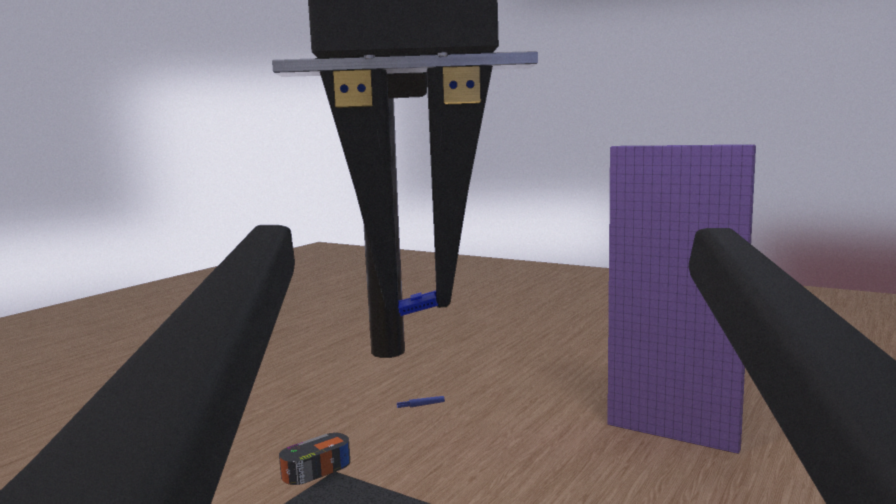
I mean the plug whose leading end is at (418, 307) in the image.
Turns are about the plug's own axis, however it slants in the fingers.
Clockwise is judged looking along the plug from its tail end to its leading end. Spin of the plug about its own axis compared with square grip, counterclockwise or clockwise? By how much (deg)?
Clockwise, 13 degrees
